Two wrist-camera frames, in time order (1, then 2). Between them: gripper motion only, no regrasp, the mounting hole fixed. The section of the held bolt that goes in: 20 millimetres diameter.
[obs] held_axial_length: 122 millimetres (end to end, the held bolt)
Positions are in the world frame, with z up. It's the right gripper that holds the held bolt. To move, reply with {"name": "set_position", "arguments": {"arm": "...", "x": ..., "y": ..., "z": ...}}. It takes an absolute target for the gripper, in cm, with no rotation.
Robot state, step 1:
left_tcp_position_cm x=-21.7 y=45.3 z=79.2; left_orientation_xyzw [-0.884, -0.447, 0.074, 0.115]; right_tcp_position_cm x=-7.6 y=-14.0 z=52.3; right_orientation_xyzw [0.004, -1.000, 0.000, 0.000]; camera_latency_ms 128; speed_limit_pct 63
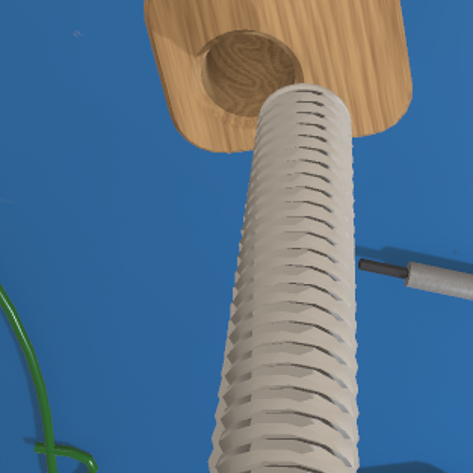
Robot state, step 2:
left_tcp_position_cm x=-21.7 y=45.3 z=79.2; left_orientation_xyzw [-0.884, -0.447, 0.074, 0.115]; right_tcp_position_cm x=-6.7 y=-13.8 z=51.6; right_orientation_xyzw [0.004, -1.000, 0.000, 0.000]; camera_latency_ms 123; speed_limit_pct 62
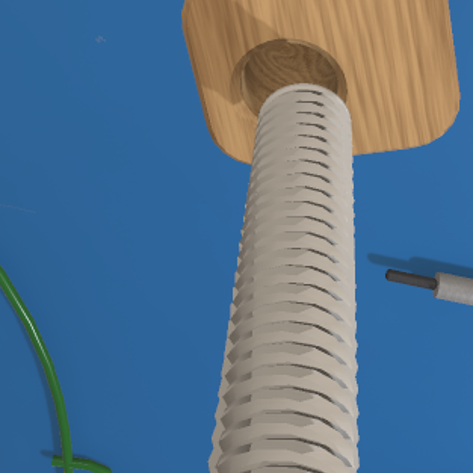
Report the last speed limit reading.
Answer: 62%
